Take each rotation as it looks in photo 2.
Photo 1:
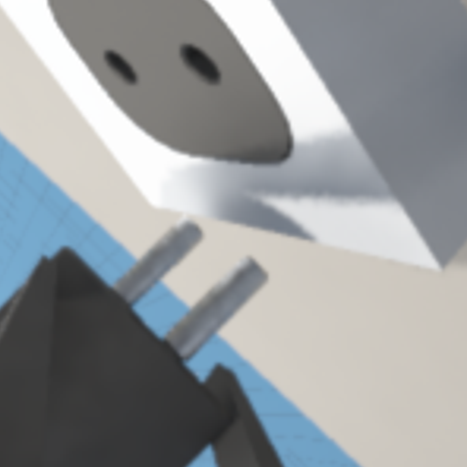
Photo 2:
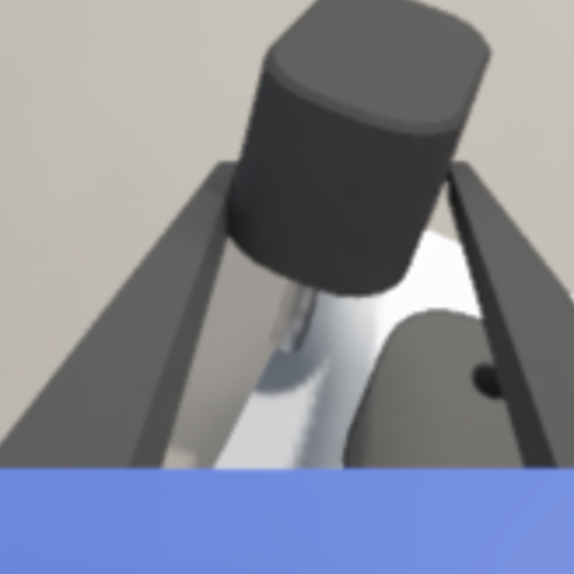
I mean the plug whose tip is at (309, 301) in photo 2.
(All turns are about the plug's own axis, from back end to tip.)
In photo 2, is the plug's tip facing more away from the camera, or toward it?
away
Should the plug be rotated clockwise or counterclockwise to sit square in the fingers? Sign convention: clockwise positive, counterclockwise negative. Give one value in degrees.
-16
